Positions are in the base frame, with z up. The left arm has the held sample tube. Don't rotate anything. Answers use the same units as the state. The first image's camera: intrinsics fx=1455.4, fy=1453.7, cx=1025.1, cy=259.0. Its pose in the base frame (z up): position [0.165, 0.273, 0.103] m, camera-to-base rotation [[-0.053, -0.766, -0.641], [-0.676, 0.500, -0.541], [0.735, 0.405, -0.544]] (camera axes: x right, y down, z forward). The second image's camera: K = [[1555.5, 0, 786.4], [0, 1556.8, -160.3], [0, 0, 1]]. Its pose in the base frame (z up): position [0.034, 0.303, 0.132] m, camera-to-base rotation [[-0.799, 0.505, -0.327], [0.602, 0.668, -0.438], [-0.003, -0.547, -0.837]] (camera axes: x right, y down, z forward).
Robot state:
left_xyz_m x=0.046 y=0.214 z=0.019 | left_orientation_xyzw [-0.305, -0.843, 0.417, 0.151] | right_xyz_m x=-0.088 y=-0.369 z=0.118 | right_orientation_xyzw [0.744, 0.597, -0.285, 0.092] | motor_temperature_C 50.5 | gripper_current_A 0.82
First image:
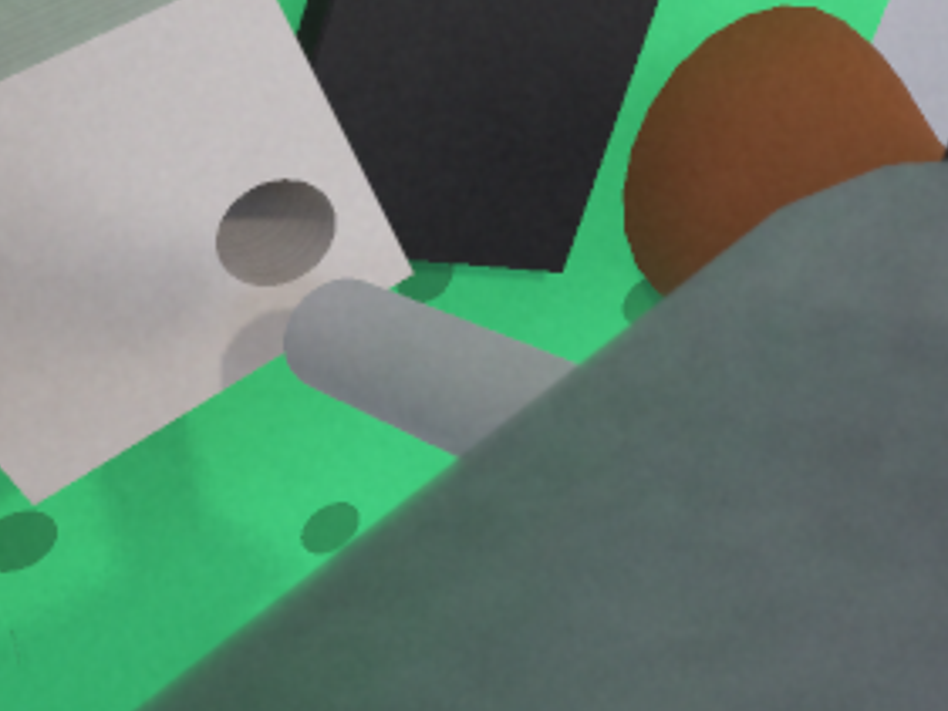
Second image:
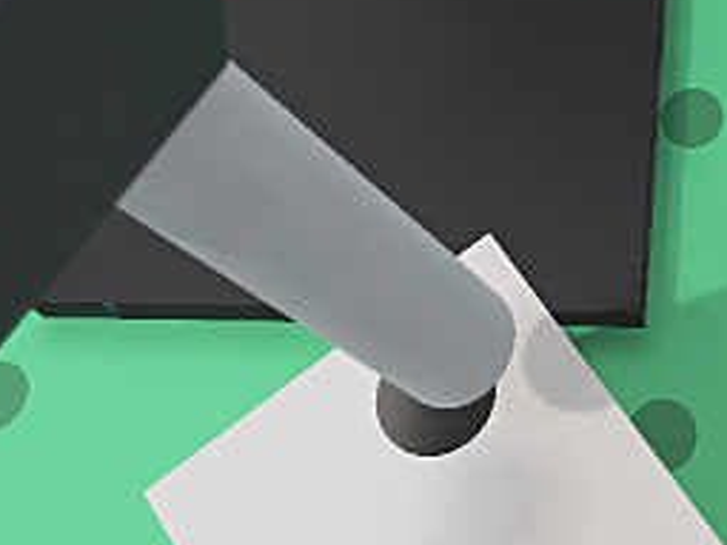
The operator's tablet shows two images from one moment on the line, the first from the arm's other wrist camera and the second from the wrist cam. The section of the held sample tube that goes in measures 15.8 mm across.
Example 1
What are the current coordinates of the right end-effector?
x=-0.088 y=-0.369 z=0.118
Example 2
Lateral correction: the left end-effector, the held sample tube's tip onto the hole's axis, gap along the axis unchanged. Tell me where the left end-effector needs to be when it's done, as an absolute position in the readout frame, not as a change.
x=0.052 y=0.211 z=0.019
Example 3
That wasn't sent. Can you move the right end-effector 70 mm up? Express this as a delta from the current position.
x=0.000 y=0.000 z=0.070
